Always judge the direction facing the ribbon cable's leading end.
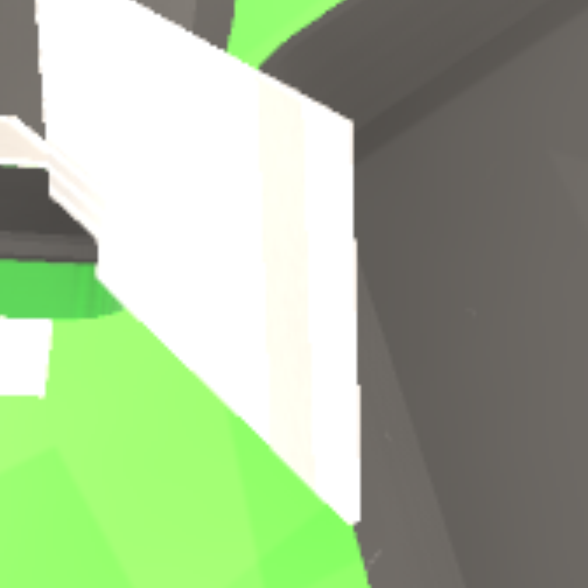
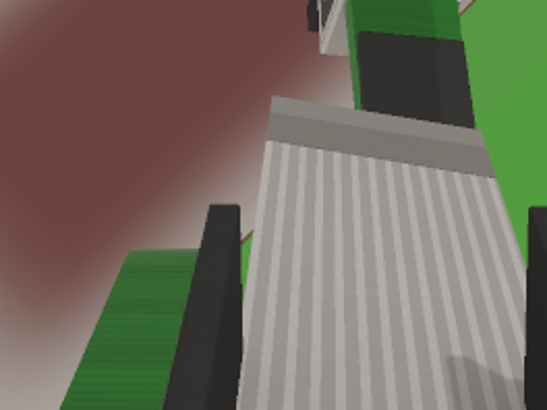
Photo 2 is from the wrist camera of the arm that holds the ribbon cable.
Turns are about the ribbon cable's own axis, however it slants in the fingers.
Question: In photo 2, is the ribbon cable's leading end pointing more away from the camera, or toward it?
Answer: away

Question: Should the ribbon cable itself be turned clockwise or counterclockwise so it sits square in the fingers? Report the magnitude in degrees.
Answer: clockwise, 10°

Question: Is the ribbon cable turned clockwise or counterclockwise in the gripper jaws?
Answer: counterclockwise
